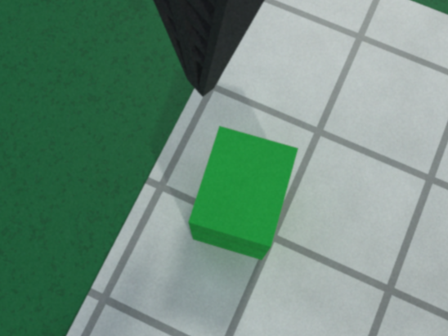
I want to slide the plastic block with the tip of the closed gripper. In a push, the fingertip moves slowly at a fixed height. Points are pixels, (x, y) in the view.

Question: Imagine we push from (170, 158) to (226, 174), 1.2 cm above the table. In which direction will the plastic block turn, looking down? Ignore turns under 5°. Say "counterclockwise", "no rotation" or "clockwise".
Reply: clockwise
